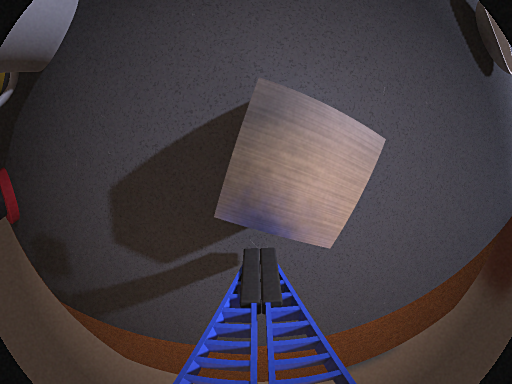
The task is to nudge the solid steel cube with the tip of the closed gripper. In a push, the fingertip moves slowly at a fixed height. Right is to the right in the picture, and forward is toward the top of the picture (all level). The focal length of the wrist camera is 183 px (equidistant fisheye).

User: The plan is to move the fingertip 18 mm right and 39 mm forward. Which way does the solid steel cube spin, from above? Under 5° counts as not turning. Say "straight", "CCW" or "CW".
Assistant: CCW

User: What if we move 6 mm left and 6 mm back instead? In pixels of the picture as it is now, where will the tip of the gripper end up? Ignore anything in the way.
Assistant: (248, 263)

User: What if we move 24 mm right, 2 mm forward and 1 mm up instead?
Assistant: (304, 252)

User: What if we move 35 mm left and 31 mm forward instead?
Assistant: (184, 201)

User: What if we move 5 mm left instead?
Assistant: (249, 255)
